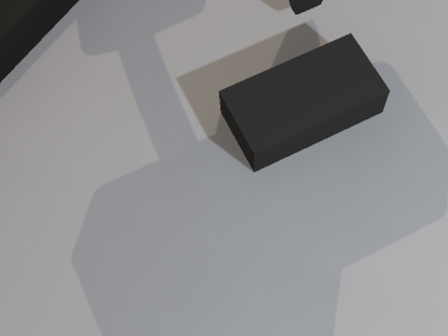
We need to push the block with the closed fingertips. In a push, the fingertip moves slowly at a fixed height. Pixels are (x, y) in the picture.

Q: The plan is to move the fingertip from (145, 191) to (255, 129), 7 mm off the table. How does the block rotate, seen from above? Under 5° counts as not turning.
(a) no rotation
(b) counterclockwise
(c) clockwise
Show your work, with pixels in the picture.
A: In the picture, it goes mostly right.
The center of mass is at (303, 101).
The push's line passes through the center of mass.
Pushing right, through the center of mass, slides it with almost no turn.
Answer: a
